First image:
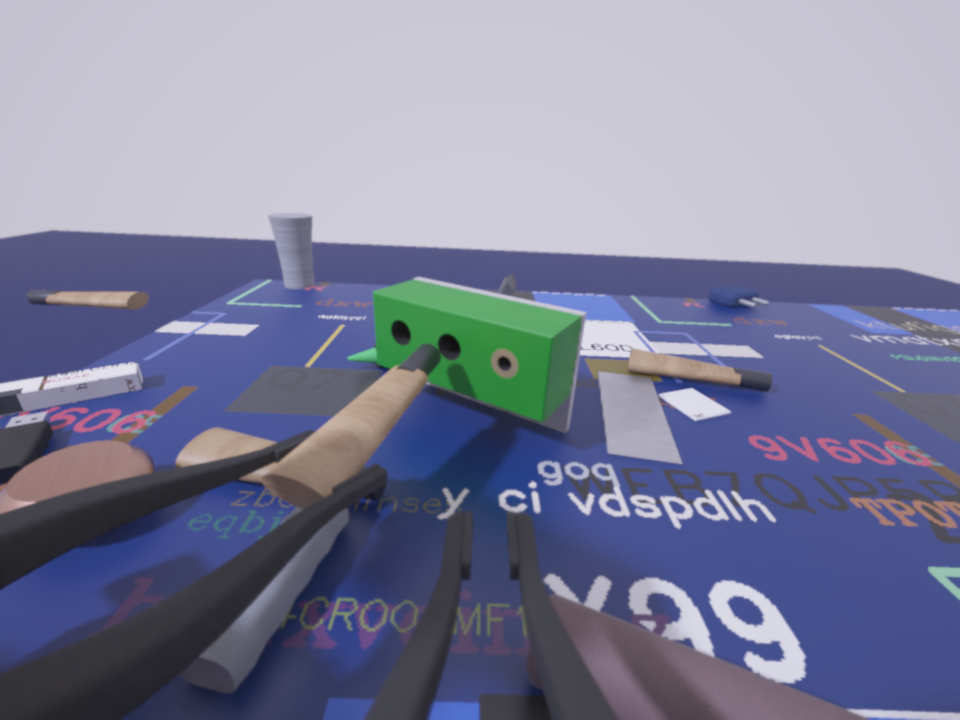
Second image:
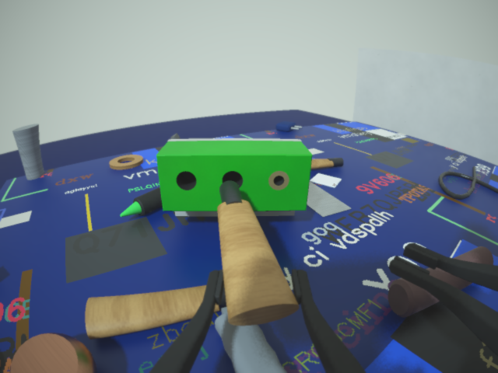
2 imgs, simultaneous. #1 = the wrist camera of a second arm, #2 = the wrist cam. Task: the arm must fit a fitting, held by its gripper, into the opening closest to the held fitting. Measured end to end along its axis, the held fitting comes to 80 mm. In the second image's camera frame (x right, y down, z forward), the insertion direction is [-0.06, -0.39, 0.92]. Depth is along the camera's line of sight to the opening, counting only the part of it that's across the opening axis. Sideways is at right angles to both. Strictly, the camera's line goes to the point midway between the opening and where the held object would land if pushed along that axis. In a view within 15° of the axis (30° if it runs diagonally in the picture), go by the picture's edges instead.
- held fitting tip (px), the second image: (228, 188)
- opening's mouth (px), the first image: (449, 347)
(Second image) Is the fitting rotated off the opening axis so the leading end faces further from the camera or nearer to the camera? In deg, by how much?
8° nearer
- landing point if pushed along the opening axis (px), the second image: (229, 180)
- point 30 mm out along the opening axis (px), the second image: (231, 204)
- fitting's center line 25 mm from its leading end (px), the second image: (236, 216)
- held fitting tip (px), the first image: (429, 354)
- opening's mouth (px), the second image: (232, 180)
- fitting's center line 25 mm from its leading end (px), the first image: (398, 386)
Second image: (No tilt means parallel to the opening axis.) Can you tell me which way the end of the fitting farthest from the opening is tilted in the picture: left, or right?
Right
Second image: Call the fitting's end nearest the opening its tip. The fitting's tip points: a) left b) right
a
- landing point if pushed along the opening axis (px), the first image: (445, 346)
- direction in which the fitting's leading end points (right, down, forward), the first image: [0.39, -0.50, 0.78]
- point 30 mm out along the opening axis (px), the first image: (403, 371)
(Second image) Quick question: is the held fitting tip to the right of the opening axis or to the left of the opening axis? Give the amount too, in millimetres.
2 mm left
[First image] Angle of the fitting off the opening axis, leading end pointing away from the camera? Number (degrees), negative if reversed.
3
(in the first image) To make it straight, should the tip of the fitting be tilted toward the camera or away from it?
The tip should be tilted 3° toward the camera.
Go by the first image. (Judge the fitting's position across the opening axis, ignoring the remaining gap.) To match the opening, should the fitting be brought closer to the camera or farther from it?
Closer
